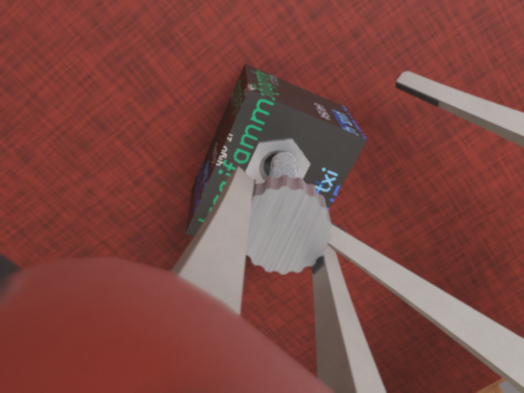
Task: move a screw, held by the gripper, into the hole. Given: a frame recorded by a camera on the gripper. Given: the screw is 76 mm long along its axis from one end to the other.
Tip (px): (284, 164)
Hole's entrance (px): (277, 167)
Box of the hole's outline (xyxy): [263, 154, 292, 180]
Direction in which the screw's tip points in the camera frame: [0.04, -0.33, 0.94]
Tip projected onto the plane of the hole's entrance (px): (283, 162)
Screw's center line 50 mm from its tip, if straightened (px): (297, 219)

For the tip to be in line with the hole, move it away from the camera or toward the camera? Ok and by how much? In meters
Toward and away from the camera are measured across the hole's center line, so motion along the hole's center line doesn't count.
Away, 0.0018 m

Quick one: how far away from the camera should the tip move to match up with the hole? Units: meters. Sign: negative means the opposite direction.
+0.0018

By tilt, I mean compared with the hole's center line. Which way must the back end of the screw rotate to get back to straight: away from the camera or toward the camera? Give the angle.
Away from the camera, 8°

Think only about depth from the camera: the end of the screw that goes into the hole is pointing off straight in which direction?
Away from the camera

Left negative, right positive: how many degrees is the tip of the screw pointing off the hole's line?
4°

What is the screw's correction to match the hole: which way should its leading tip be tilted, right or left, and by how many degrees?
Left, 4 degrees
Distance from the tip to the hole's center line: 0.0034 m
